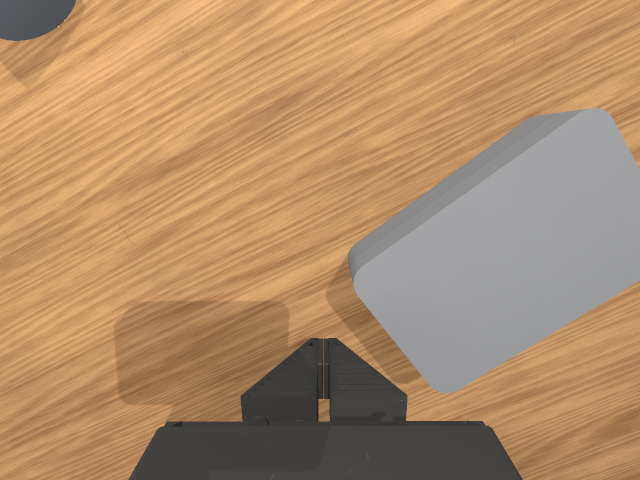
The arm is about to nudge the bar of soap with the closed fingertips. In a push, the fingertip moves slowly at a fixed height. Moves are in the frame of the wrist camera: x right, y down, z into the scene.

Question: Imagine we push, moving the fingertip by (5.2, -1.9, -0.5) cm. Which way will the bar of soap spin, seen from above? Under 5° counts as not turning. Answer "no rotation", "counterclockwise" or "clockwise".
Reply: counterclockwise

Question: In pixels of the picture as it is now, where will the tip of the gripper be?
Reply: (453, 312)
